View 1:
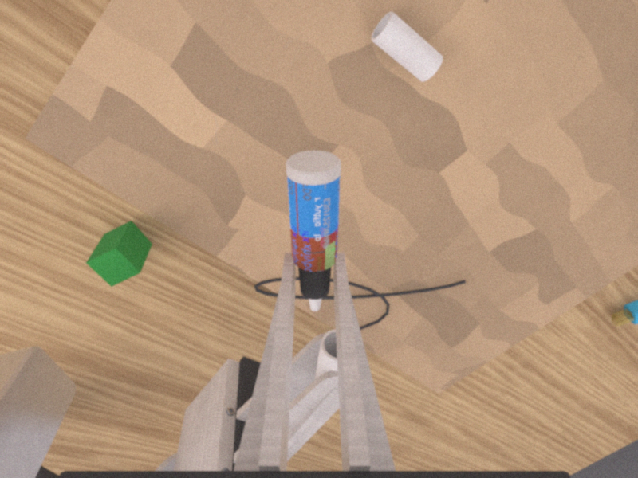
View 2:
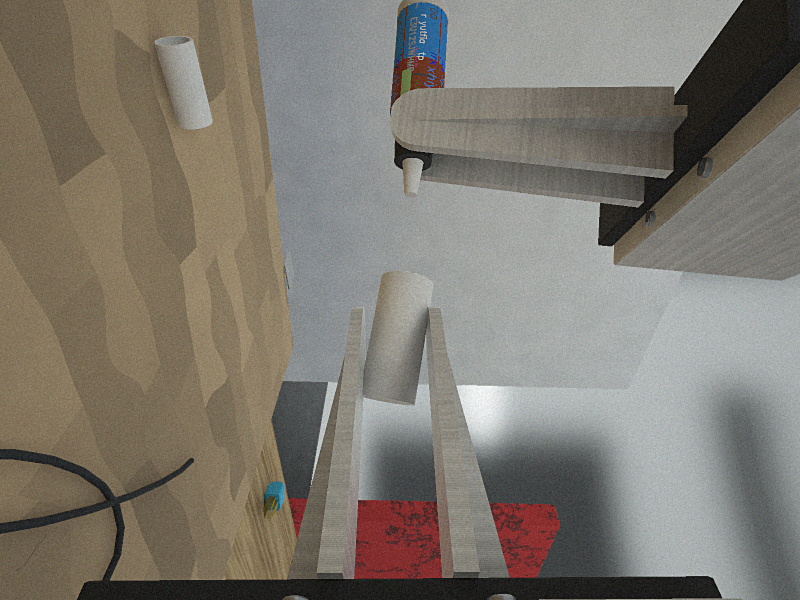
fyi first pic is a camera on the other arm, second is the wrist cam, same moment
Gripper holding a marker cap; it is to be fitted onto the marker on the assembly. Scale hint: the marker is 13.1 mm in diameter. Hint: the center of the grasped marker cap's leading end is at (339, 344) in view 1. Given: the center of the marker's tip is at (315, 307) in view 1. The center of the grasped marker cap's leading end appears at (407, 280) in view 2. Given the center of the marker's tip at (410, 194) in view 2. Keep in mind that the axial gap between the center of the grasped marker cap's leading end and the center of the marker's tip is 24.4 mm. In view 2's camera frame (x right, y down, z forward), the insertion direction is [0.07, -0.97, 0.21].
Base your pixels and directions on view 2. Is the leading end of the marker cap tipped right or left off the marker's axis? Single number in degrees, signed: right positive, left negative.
6
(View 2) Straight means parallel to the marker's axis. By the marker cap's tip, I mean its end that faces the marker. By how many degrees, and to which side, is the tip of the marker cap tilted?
6° to the right
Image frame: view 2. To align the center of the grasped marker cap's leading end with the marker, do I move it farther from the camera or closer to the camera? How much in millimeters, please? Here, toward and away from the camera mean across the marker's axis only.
Closer, 10.7 mm
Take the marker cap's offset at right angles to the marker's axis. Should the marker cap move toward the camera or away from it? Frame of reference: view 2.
toward
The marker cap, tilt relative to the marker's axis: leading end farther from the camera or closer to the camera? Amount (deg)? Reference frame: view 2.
Farther, 5°
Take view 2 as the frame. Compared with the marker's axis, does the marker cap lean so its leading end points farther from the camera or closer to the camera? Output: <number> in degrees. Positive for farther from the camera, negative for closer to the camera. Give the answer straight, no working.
5
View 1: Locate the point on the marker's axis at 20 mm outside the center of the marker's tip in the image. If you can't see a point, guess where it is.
(315, 338)
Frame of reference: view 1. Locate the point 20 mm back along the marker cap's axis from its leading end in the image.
(333, 367)
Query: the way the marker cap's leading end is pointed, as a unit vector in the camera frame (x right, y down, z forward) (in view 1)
[0.09, -0.76, -0.65]
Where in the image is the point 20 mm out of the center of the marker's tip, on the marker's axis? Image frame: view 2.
(406, 257)
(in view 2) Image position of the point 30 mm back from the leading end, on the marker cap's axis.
(391, 373)
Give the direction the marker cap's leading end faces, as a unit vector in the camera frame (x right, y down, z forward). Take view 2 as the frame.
[0.17, -0.94, 0.29]
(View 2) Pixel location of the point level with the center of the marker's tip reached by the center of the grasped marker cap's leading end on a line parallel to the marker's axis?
(412, 208)
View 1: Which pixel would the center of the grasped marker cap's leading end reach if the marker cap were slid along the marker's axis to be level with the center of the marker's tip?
(340, 307)
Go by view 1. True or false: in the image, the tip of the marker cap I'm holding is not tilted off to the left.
True
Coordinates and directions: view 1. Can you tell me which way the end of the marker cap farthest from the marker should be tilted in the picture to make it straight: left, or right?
Right
